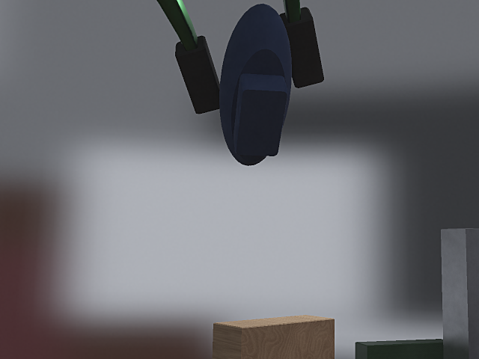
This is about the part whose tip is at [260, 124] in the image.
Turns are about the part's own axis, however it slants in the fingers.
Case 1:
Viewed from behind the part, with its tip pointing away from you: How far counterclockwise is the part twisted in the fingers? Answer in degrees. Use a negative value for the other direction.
20

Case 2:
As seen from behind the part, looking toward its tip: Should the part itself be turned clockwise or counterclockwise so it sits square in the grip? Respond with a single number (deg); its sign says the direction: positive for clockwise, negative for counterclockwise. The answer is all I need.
20

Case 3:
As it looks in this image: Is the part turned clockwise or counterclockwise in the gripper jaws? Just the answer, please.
Clockwise

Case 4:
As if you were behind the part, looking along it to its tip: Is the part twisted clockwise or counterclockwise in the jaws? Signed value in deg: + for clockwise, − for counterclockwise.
-20
